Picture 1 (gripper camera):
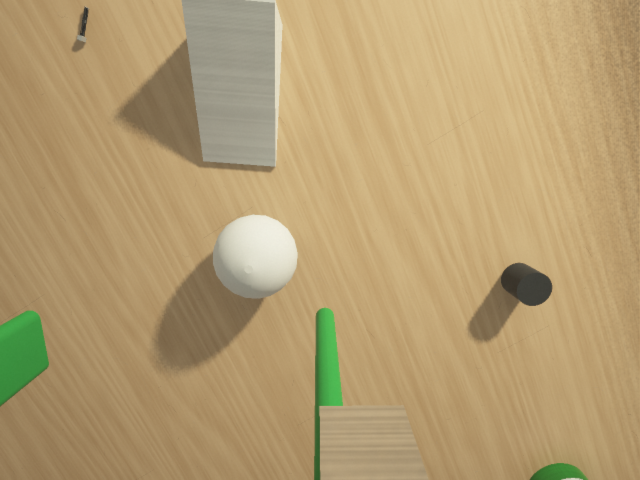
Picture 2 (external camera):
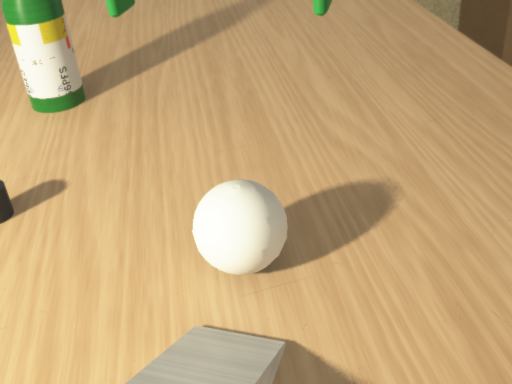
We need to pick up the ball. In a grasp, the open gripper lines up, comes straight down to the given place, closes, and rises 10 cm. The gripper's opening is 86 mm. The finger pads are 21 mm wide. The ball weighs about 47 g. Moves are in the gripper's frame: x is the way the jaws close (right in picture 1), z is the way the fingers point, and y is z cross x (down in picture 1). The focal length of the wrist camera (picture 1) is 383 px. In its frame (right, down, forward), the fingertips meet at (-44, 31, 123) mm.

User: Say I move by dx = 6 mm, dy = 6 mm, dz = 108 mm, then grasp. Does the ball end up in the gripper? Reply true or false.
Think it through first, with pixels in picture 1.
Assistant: Open fingertips: (183, 260) and (326, 259)
Their height above the table: 43 mm
Way in: clear.
The fingers overlap it by 10 mm from their tips.
They meet a corner or a slope.
That's too steep for friction to hold.
Answer: false
